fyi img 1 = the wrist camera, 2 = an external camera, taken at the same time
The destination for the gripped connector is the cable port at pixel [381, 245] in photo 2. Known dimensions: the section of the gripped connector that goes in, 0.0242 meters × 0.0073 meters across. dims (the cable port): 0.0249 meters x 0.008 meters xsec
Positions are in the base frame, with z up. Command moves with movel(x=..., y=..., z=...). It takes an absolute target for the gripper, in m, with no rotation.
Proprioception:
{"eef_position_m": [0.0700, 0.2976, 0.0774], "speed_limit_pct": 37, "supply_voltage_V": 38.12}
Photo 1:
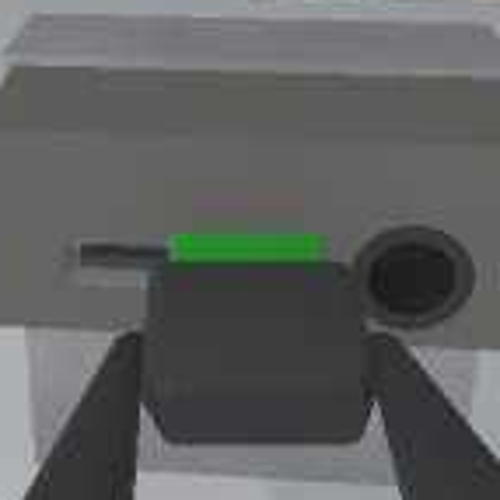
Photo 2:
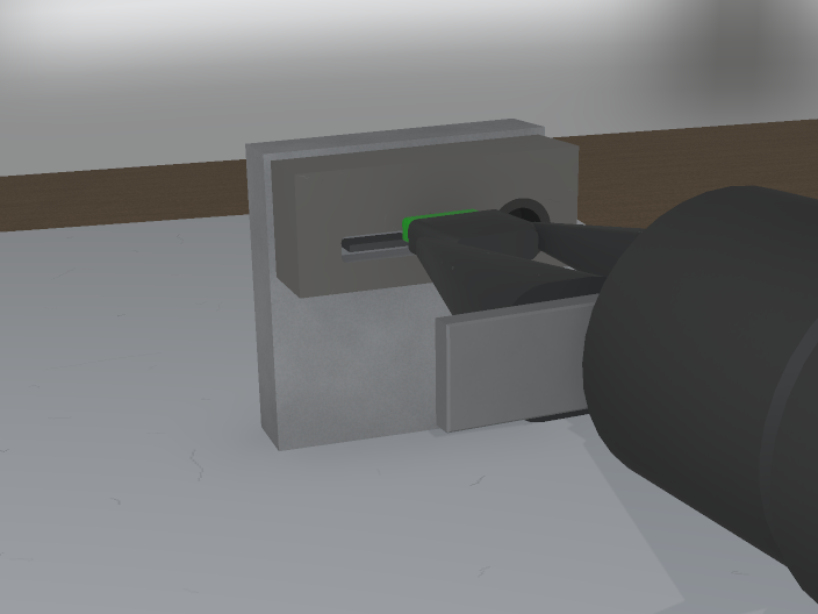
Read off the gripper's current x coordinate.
0.0700 m
